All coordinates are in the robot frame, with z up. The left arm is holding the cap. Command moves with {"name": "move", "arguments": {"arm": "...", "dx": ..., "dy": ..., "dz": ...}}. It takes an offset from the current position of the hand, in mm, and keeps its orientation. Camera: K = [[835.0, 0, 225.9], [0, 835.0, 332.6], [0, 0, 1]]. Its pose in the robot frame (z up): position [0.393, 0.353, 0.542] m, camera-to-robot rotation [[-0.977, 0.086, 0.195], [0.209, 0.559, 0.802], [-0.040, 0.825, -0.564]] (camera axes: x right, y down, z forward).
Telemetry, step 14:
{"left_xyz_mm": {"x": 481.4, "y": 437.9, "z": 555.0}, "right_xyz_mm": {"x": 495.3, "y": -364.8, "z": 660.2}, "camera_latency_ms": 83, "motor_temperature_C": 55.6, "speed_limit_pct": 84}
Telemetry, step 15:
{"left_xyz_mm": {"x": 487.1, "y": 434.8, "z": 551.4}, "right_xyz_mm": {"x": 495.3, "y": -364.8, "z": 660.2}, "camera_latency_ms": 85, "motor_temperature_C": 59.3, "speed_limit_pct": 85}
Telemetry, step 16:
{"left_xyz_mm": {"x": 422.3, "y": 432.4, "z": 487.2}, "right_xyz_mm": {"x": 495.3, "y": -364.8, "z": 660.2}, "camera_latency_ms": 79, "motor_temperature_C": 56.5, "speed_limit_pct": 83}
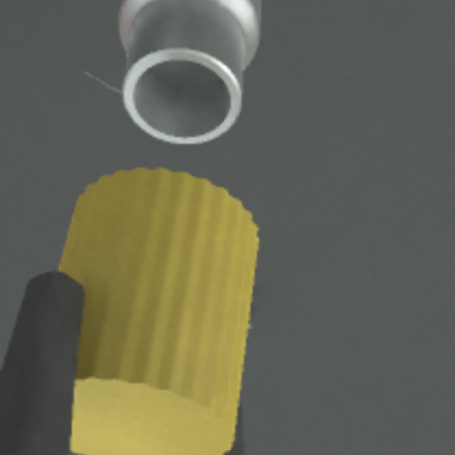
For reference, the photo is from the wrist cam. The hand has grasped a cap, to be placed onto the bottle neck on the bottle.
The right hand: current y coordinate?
-364.8
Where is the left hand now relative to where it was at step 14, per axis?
{"x": -59.1, "y": -5.5, "z": -67.8}
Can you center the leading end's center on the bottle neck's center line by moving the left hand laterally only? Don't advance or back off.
{"name": "move", "arguments": {"arm": "left", "dx": -0.2, "dy": -0.1, "dz": 0.0}}
